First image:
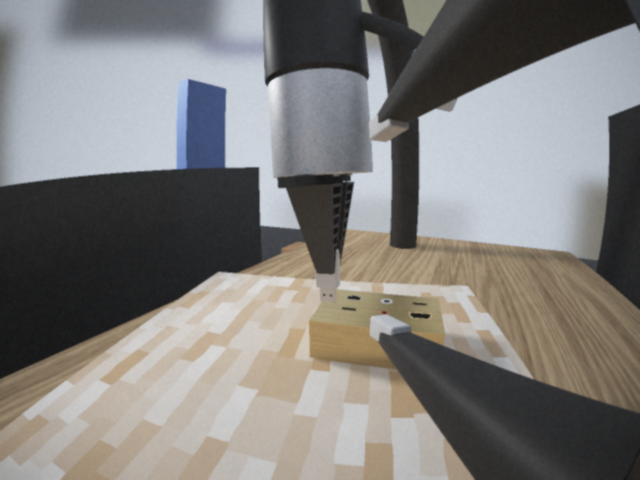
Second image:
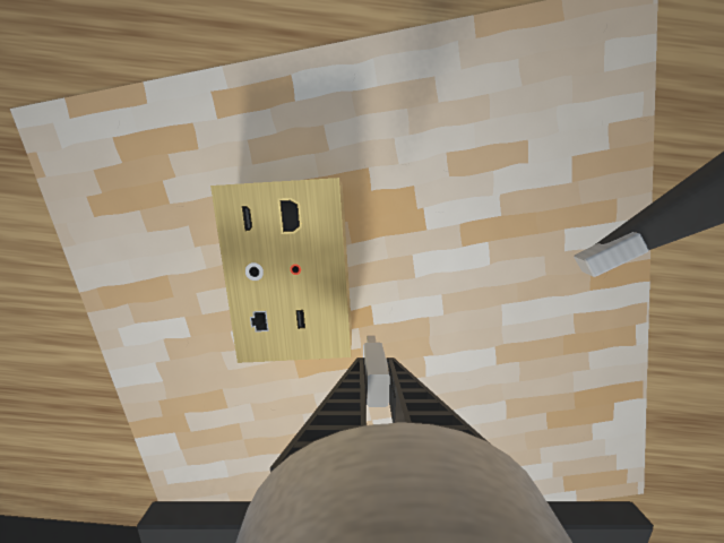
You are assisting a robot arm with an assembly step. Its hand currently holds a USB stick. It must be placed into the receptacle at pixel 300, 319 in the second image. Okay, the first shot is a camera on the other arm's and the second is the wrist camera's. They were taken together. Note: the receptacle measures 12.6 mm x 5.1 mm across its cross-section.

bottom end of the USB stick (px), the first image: [328, 300]
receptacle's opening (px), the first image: [348, 308]
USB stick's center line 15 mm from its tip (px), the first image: [328, 282]
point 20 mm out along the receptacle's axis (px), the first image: [349, 288]
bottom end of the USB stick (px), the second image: [370, 345]
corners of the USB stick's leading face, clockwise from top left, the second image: [366, 335], [375, 335], [374, 355], [366, 355]
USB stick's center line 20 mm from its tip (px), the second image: [374, 365]
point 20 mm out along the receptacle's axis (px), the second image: [293, 331]
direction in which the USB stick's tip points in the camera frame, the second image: [-0.03, -0.23, 0.97]
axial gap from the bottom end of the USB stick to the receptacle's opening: 25 mm
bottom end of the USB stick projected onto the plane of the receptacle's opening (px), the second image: [368, 327]
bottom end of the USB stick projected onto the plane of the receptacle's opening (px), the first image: [328, 330]
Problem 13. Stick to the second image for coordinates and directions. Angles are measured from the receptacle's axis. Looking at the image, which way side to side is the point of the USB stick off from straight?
Left
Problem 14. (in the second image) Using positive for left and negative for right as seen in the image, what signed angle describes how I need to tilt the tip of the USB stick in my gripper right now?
-2°
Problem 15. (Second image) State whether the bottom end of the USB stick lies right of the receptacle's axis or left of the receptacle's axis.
right
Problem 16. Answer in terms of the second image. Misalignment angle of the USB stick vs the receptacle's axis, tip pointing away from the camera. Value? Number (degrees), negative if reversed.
-2
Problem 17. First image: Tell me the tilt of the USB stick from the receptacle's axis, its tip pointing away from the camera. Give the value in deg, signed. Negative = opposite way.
1
